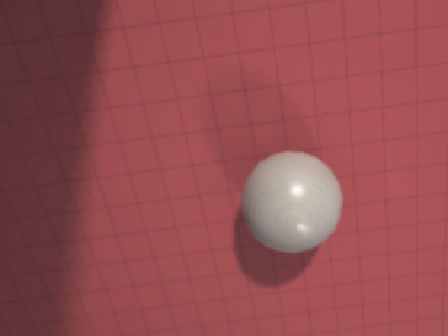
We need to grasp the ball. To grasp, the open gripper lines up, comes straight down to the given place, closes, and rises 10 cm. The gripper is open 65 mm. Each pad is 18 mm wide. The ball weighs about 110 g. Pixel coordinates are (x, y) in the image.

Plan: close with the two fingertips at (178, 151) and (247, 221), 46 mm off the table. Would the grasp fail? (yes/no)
yes
